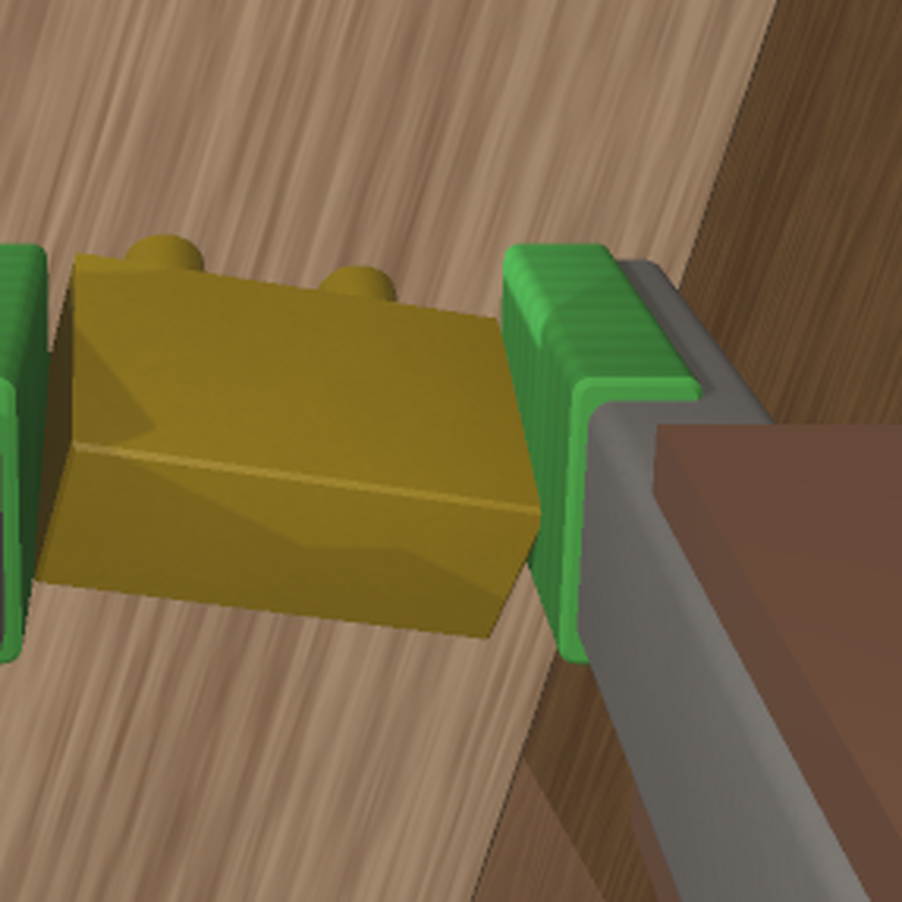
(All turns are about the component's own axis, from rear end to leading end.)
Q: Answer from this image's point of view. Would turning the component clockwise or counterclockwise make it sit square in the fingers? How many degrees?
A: 13° counterclockwise
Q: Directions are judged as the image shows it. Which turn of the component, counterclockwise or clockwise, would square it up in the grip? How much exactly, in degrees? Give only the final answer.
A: 13° counterclockwise
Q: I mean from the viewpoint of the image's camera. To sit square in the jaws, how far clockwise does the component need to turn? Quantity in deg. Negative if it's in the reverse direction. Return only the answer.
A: -13
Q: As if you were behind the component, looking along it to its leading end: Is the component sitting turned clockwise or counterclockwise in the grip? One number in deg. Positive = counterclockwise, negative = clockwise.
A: -13
